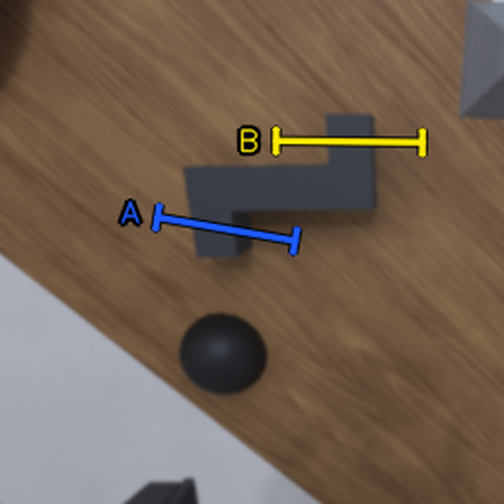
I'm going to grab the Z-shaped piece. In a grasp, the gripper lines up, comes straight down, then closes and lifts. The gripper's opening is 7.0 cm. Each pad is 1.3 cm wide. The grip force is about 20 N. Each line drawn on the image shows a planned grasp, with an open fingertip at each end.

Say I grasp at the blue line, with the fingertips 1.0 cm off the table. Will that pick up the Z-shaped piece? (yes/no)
yes
